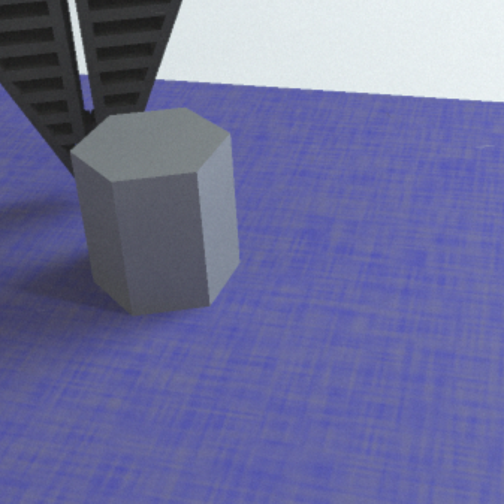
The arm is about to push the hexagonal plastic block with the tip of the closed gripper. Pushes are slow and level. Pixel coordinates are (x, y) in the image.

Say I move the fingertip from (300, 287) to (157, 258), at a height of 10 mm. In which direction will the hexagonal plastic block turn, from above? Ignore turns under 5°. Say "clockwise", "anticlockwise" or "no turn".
clockwise
